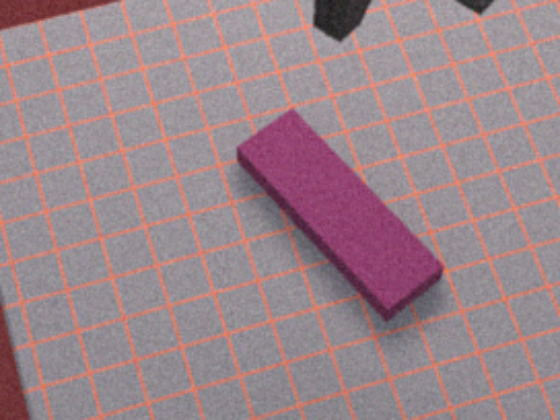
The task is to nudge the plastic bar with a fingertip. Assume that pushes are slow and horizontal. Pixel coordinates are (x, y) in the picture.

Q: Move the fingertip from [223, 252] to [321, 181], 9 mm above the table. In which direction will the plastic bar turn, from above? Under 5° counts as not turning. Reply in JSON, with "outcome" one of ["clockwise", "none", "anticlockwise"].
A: {"outcome": "clockwise"}

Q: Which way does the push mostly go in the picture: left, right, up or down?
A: right
